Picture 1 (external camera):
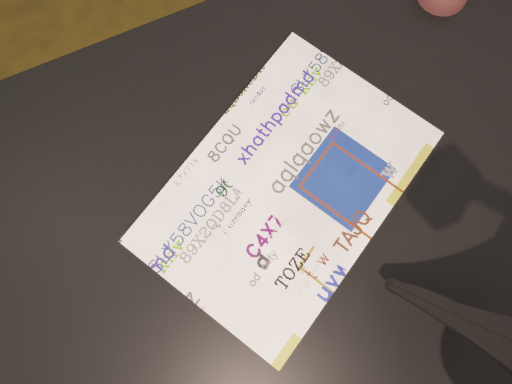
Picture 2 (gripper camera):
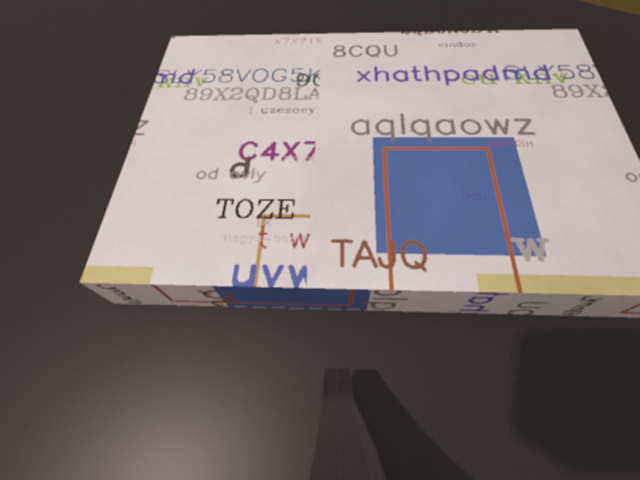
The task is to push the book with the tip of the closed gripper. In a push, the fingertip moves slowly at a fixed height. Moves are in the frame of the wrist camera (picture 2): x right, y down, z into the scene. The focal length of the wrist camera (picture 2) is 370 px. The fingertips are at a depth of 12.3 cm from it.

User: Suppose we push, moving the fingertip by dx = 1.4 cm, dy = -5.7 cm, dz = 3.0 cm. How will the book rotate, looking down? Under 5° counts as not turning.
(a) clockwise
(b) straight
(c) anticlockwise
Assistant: b

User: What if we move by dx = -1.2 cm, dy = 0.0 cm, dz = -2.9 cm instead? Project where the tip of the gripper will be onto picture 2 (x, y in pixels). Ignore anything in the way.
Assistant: (296, 419)

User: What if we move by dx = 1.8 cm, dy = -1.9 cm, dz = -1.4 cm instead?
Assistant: (399, 330)

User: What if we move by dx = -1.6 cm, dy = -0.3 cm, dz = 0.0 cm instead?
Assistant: (287, 366)

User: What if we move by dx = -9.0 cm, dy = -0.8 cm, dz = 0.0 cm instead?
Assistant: (66, 352)

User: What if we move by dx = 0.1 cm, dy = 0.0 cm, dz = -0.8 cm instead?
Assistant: (340, 385)

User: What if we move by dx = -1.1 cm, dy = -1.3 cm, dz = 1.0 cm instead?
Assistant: (305, 331)
